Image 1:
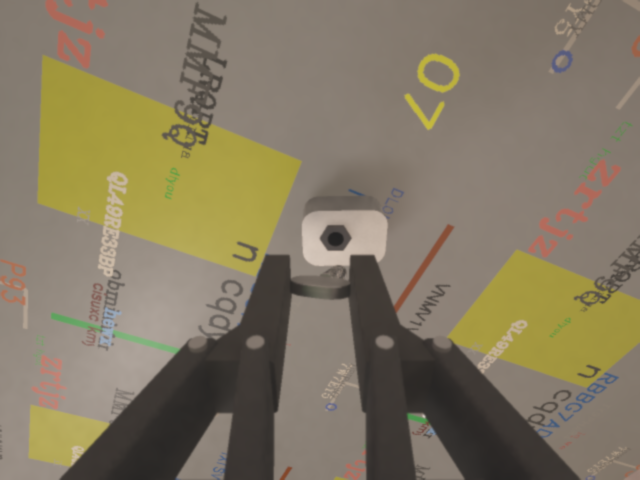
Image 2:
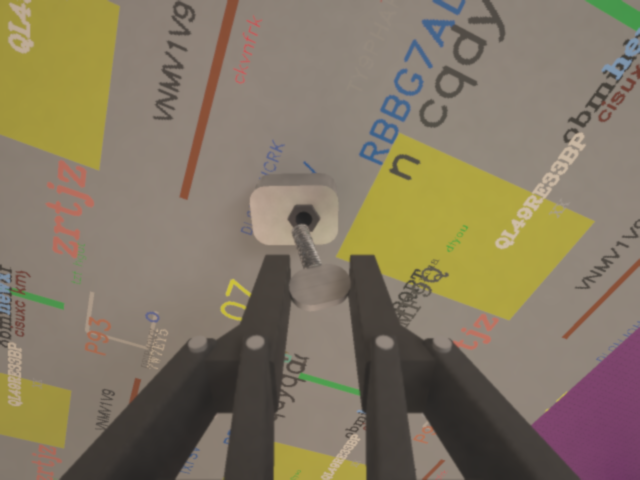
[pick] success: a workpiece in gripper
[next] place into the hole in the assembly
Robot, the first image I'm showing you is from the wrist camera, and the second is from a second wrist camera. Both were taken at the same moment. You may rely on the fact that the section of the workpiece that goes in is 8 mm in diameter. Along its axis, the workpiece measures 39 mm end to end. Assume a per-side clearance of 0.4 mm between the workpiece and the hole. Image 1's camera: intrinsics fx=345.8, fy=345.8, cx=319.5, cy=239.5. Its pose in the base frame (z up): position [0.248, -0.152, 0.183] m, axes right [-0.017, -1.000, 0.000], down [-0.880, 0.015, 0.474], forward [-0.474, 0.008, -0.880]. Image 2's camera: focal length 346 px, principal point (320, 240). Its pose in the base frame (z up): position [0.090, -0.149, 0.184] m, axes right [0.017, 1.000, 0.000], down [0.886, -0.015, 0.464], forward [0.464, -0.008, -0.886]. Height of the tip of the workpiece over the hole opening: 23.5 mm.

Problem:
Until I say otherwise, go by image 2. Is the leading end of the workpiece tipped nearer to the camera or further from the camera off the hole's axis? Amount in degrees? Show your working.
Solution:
Leading end at (299, 230)
30 mm back along its center line: (319, 285)
If it were straight, that would be at (295, 266)
The difference has a component of 22.3 px further from the camera
At about 2.21 px/mm, that's 22.3 / 2.21 = 10.1 mm
Its tail end leans asin(10.1 / 30) = 20° that way, so its leading end points nearer to the camera
Answer: Nearer, 20°
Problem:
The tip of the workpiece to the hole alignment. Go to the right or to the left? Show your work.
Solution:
Leading end at (299, 230), hole at (303, 219)
Gap along the axis ≈ 23.5 mm
Pushed straight in, it lands at (302, 209)
Its miss has a component of 2.8 px to the left
Scale that way ≈ 1.98 px/mm
Offset = 2.8 / 1.98 = 1.4 mm
Answer: Right
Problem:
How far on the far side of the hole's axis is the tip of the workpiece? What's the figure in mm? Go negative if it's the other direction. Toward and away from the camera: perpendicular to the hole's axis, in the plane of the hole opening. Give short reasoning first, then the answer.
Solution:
Image 2: leading end at (299, 230), hole at (303, 219)
Image 1: leading end at (339, 272), hole at (335, 239)
Let g be the gap along the axis, d the offset away from image 2's camera, and s the offset to the right in image 2
s ≈ -1.4 mm
In image 2 it looks 4.9 mm out along the axis: 0.41 g + 0.91 d + 0.01 s = 4.9
In image 1 it looks 15.9 mm out along the axis: 0.47 g - 0.86 d - 0.19 s = 15.9
Solving: g = 23.6 mm, d = -5.3 mm
Answer: -5.3
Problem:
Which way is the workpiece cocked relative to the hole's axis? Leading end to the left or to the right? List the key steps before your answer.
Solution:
Leading end at (299, 230)
30 mm back along its center line: (319, 285)
If it were straight, that would be at (295, 266)
The difference has a component of 26.8 px to the right
At about 2.64 px/mm, that's 26.8 / 2.64 = 10.2 mm
Its tail end leans asin(10.2 / 30) = 20° that way, so its leading end points to the left
Answer: Left
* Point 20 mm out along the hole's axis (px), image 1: (337, 259)
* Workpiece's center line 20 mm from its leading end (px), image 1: (327, 281)
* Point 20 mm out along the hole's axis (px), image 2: (302, 237)
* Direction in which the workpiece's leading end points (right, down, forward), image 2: [-0.29, -0.74, 0.60]
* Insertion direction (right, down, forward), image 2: [0.00, -0.46, 0.89]
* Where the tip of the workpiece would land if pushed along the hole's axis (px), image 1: (336, 248)
